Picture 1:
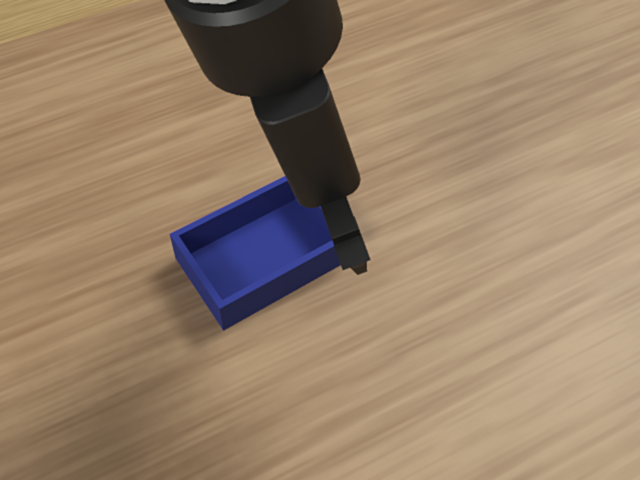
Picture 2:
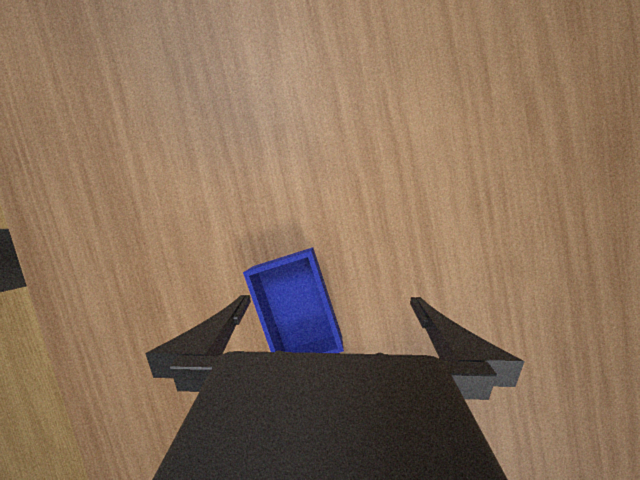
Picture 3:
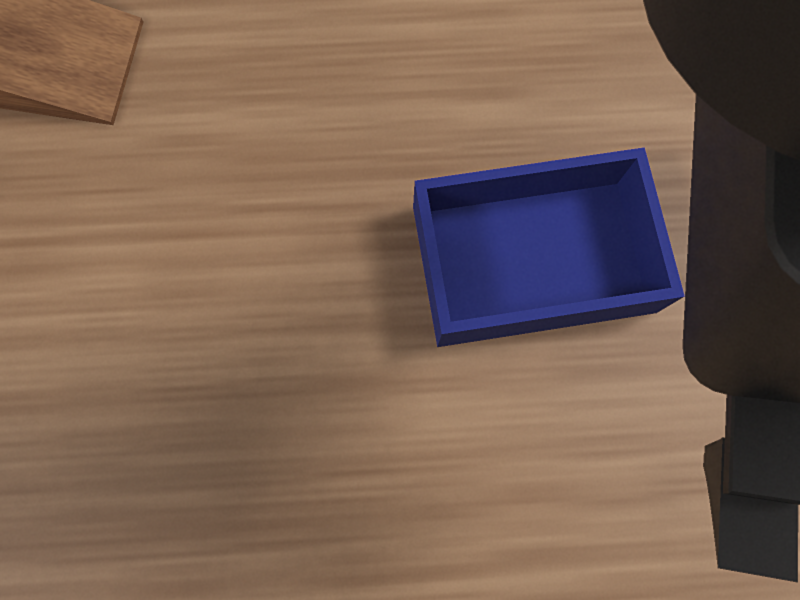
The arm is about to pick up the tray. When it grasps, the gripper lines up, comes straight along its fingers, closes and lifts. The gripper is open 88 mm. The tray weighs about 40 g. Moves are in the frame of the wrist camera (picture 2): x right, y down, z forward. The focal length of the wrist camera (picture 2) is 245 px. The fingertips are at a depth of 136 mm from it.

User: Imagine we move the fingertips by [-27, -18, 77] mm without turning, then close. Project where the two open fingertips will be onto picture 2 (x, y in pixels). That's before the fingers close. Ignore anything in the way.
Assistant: [244, 256] and [346, 256]

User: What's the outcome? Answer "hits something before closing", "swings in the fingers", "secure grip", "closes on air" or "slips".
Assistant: slips

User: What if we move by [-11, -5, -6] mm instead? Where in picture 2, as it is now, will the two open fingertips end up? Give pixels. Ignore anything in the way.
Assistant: [226, 292] and [392, 294]

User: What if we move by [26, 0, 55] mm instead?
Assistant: [304, 281] and [418, 282]

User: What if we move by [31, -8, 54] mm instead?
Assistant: [309, 271] and [424, 272]

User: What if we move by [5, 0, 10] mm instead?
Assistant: [263, 294] and [412, 296]

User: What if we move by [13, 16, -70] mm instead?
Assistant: [225, 416] and [557, 426]

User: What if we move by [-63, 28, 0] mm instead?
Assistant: [137, 347] and [293, 350]

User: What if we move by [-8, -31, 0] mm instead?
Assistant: [236, 243] and [395, 244]

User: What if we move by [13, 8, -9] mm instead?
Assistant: [270, 318] and [442, 321]
